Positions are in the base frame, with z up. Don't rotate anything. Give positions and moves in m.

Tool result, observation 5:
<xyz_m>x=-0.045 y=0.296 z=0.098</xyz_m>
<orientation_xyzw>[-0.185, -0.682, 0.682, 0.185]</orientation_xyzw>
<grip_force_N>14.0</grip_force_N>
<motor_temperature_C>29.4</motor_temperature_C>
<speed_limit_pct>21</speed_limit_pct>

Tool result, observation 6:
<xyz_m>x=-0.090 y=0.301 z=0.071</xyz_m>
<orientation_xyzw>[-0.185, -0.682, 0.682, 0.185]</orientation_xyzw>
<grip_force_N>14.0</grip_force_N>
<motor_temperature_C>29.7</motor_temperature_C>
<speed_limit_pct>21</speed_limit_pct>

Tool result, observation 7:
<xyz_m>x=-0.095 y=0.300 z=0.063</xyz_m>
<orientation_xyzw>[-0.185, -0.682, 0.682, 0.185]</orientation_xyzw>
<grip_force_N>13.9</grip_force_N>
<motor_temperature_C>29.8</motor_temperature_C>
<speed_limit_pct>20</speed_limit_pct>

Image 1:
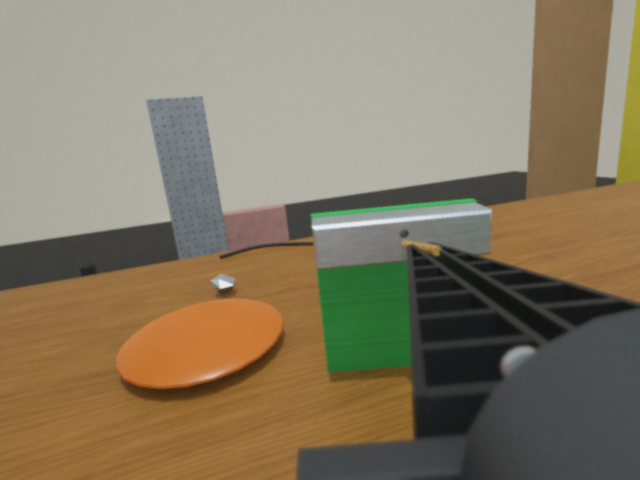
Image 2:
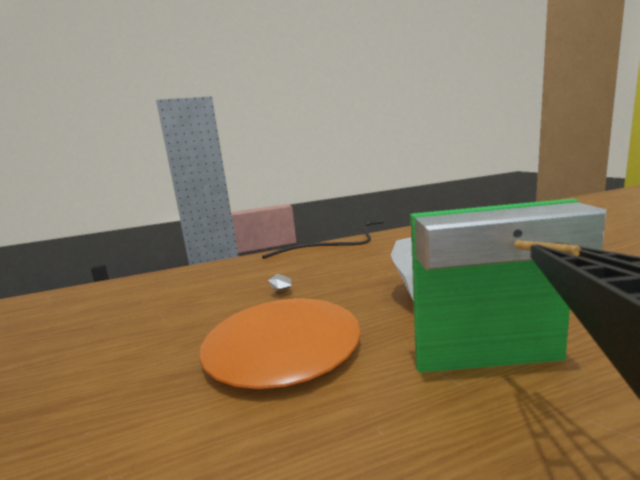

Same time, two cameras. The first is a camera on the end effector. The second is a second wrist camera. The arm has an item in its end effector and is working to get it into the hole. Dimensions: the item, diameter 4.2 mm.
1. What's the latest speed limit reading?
20%
